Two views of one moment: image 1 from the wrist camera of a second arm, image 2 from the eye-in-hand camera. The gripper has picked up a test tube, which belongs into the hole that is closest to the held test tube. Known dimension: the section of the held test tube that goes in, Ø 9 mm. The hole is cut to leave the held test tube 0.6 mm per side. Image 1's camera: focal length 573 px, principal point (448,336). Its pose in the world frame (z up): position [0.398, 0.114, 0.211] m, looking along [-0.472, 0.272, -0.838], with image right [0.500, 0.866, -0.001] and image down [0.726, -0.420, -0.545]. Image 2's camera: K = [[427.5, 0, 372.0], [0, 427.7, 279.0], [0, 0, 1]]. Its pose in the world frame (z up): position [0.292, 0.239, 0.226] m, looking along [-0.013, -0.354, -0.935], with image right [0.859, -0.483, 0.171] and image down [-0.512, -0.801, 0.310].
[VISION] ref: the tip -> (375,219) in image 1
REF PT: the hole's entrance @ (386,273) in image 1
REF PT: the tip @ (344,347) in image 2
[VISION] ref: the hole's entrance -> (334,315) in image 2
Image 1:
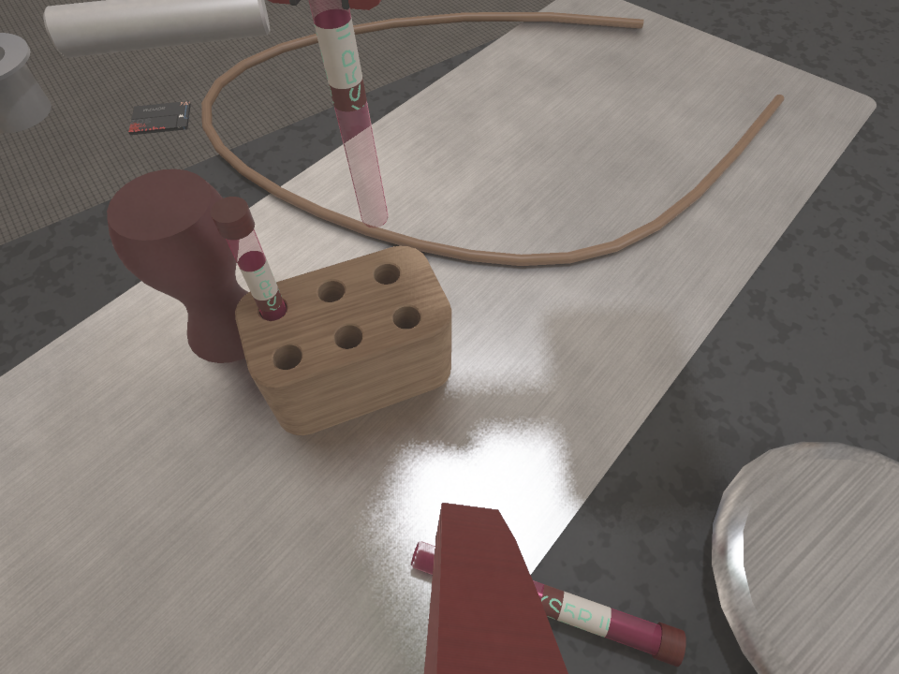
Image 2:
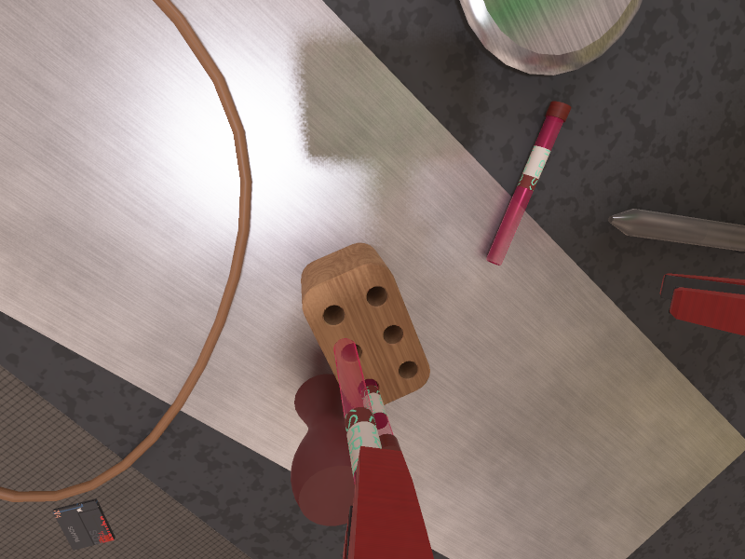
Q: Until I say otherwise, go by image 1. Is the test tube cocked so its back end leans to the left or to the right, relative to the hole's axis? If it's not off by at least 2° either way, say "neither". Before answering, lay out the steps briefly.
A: Tip at (375,219)
50 mm back along its center line: (345,81)
If it were straight, that would be at (354,82)
The difference has a component of 8.8 px to the left
At about 3.84 px/mm, that's 8.8 / 3.84 = 2.3 mm
Its back end leans asin(2.3 / 50) = 3° that way, so its tip points to the right
=> left

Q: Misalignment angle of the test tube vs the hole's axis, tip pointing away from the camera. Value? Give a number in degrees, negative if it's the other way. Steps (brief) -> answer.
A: Tip at (375,219)
50 mm back along its center line: (345,81)
If it were straight, that would be at (354,82)
The difference has a component of 2.0 px further from the camera
At about 2.26 px/mm, that's 2.0 / 2.26 = 0.9 mm
Its back end leans asin(0.9 / 50) = 1° that way, so its tip points nearer to the camera
=> -1

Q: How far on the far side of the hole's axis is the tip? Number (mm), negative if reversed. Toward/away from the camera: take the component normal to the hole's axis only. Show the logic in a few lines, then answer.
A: Image 1: tip at (375,219), hole at (386,273)
Image 2: tip at (344,347), hole at (334,315)
Let g be the gap along the axis, d the offset away from image 1's camera, and s the offset to the right in image 1
s ≈ -1.2 mm
In image 1 it looks 18.3 mm out along the axis: 0.64 g + 0.77 d = 18.3
In image 2 it looks 1.4 mm across the axis (right is positive): -1.0 d + 0.01 s = 1.4
Solving: g = 30.3 mm, d = -1.4 mm
=> -1.4
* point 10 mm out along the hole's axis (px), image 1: (384,255)
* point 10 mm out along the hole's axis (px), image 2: (336,324)
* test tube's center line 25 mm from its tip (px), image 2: (352,383)
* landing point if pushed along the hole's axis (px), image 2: (337,317)
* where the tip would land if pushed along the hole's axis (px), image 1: (383,276)
